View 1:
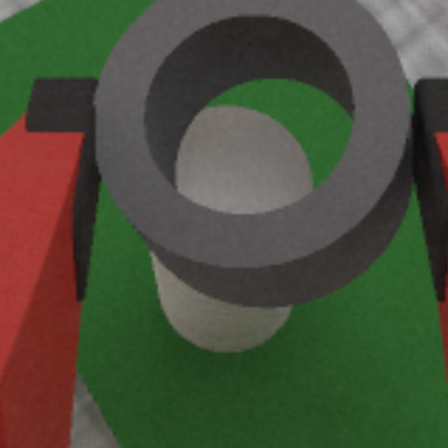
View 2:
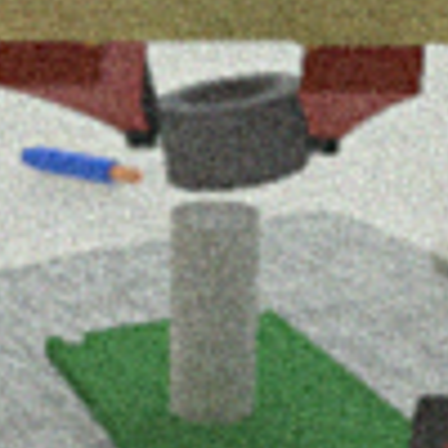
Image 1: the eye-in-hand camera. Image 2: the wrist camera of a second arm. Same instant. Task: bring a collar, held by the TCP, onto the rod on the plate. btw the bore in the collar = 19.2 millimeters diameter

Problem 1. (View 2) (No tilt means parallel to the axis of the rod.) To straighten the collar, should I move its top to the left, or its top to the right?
Top to the right
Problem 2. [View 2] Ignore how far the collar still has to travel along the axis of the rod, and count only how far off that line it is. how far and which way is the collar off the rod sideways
4.3 mm right
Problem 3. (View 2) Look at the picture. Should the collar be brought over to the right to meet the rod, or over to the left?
left
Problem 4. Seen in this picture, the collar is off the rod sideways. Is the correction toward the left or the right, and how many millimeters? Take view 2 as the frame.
Toward the left, 4.3 mm
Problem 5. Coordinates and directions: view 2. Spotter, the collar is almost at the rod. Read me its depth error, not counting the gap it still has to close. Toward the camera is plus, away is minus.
+1.4 mm
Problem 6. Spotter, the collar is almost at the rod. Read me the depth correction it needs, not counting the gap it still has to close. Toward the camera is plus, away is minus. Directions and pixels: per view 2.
-1.4 mm
